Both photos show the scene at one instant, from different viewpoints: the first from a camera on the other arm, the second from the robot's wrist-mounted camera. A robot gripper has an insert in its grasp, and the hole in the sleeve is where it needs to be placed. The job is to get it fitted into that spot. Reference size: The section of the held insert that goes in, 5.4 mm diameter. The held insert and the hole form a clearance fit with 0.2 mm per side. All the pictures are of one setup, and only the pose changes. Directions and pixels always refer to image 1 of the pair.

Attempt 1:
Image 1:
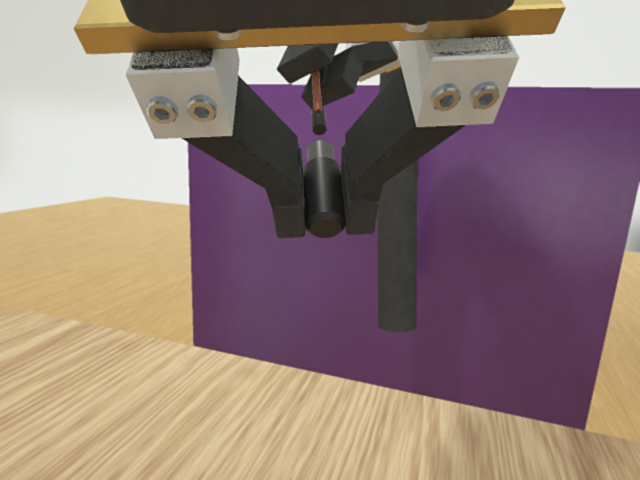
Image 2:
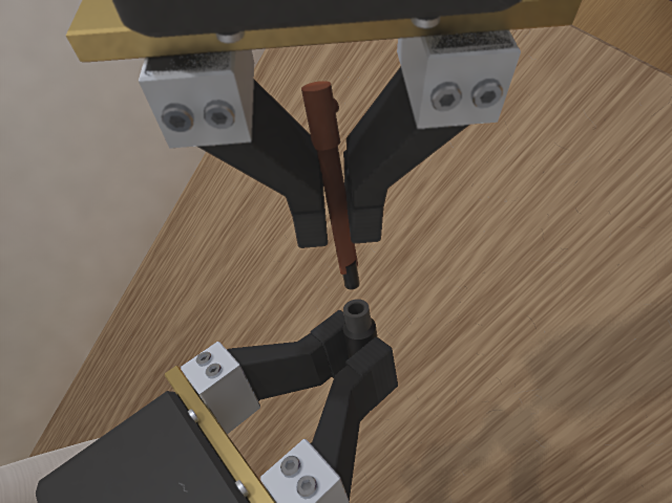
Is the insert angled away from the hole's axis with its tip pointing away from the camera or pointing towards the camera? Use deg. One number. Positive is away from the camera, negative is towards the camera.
0
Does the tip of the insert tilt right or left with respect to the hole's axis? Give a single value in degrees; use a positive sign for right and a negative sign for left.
0
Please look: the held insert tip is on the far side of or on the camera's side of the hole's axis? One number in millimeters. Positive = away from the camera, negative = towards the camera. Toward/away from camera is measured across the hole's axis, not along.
0.1
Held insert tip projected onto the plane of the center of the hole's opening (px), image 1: (320, 151)
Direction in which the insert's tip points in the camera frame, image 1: [0.05, 0.80, -0.59]
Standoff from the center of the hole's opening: 11.5 mm

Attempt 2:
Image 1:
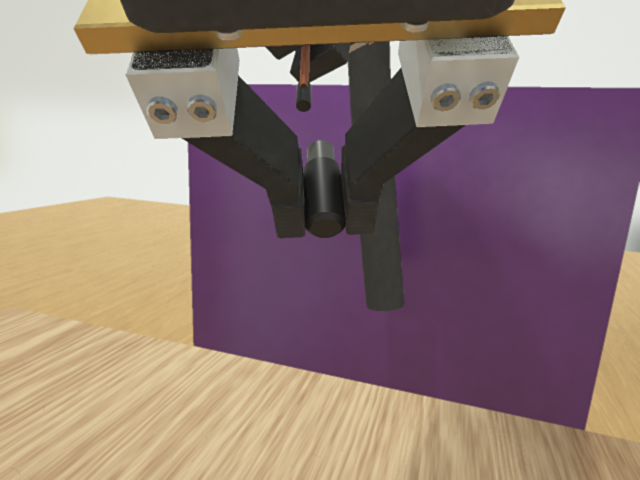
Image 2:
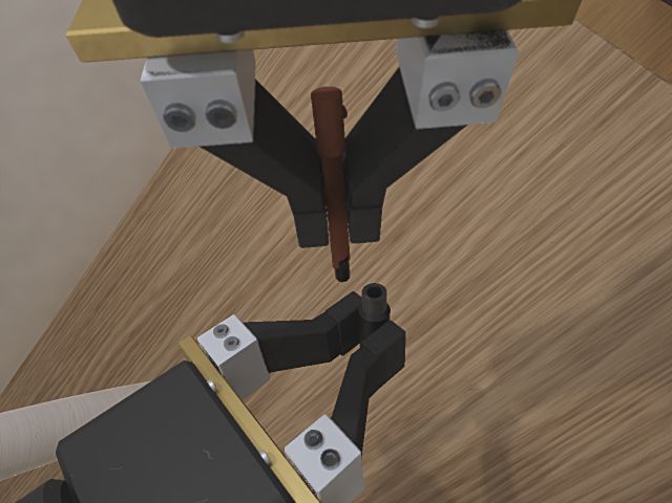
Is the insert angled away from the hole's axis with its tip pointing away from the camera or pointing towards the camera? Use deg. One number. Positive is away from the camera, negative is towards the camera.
4
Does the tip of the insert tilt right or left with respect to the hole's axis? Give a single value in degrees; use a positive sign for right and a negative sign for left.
-3
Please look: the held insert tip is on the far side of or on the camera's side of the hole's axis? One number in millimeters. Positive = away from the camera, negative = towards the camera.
-10.6
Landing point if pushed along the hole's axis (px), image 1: (304, 127)
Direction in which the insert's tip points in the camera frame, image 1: [0.00, 0.84, -0.54]
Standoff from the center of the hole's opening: 11.4 mm

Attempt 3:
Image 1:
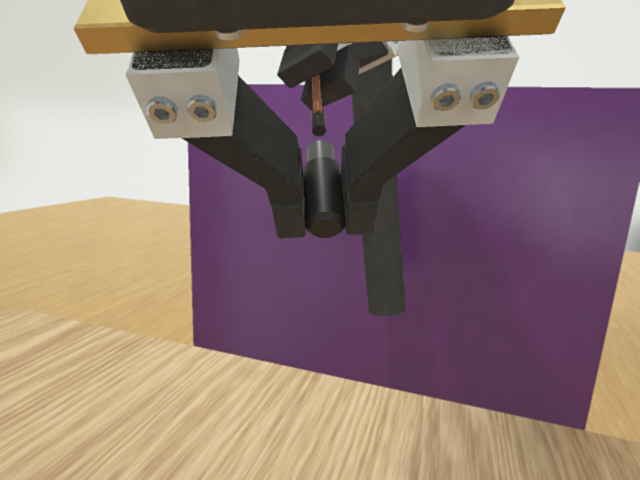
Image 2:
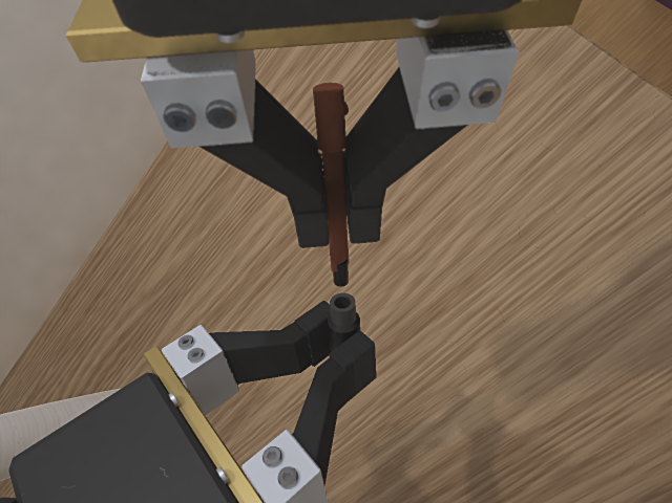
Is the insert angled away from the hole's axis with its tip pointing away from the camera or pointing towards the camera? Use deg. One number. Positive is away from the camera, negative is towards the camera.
0
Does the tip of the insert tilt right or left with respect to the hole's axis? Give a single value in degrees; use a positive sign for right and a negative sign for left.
0
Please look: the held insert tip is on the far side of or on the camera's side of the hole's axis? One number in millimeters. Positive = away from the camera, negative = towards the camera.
0.0
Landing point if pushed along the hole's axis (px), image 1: (320, 150)
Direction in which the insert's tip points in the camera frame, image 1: [0.05, 0.80, -0.59]
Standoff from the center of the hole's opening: 10.6 mm

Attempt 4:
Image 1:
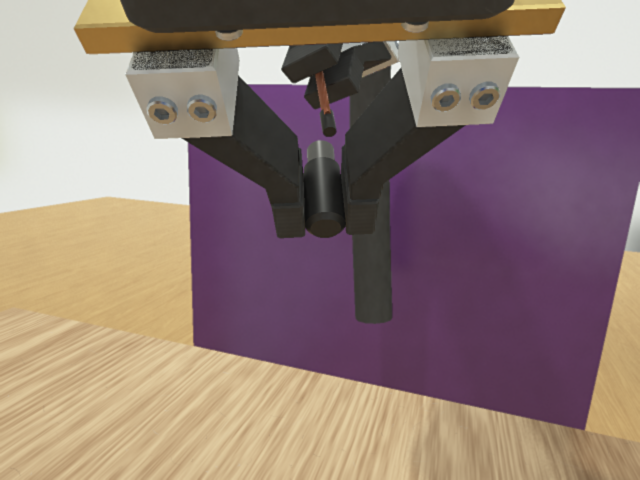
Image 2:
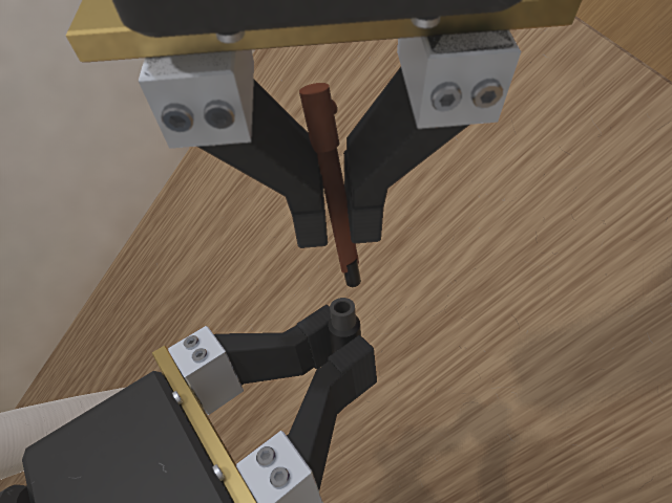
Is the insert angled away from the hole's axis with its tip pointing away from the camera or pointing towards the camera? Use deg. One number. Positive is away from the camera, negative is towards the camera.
3
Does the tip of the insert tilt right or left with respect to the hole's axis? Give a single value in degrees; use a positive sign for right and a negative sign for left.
4
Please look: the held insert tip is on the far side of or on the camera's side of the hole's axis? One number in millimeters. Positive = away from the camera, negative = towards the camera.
3.4
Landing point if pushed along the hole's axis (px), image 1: (332, 157)
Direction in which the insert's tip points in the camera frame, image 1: [0.12, 0.83, -0.55]
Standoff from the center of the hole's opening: 13.7 mm

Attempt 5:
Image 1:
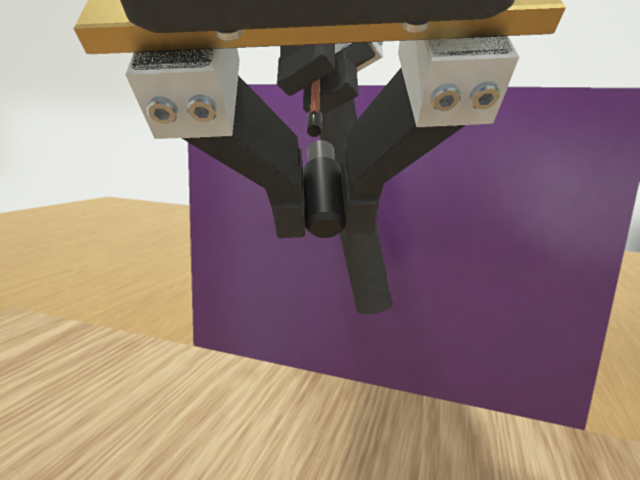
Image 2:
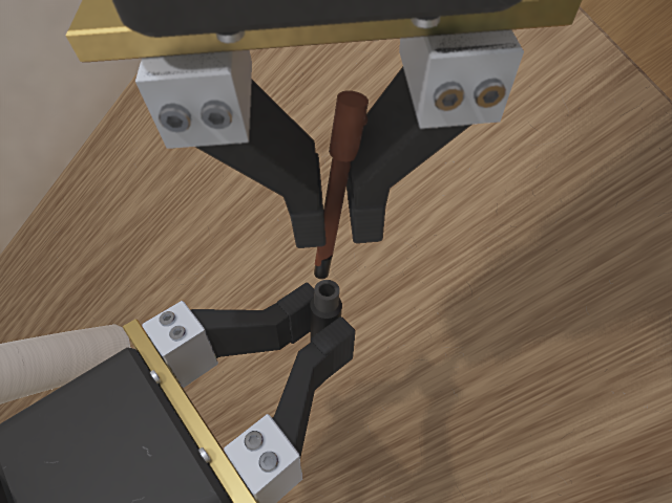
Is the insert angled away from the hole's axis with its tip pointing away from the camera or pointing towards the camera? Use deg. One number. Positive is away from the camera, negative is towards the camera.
-4
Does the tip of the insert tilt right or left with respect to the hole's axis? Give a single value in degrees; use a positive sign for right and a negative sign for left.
-3
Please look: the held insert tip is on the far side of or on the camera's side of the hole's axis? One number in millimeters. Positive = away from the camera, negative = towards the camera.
-1.6
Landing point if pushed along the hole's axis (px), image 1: (315, 147)
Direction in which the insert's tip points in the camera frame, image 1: [-0.01, 0.76, -0.65]
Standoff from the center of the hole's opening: 8.9 mm

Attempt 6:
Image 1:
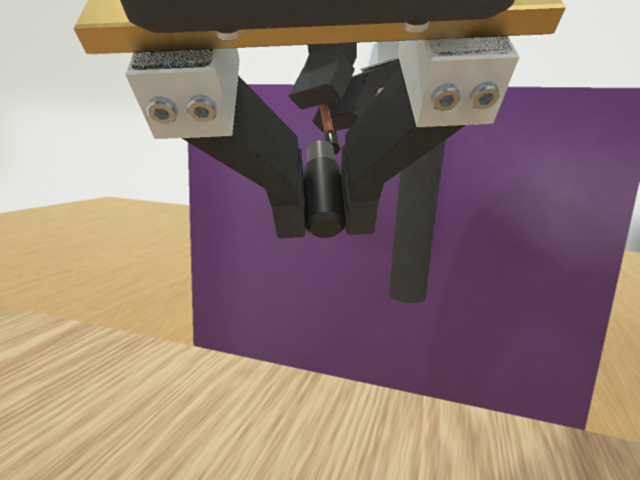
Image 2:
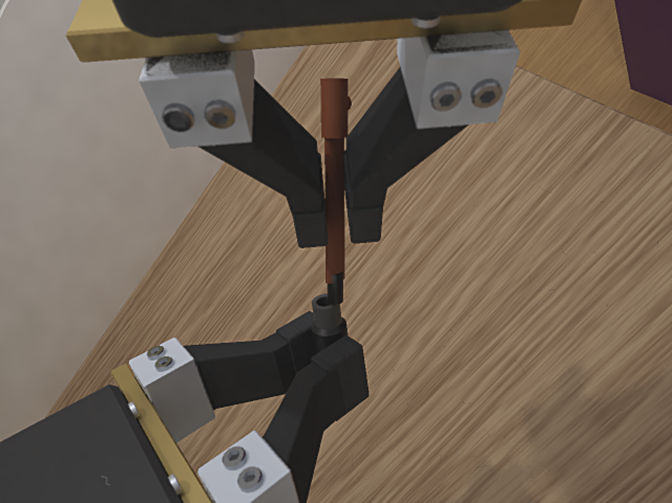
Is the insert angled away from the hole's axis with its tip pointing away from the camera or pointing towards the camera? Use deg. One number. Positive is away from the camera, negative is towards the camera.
-10
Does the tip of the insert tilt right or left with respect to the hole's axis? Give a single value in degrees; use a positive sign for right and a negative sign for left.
3
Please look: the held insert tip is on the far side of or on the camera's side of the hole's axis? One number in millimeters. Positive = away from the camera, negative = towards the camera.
1.1
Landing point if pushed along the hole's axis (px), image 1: (333, 152)
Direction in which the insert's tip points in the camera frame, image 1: [0.09, 0.69, -0.72]
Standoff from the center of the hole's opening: 1.5 mm
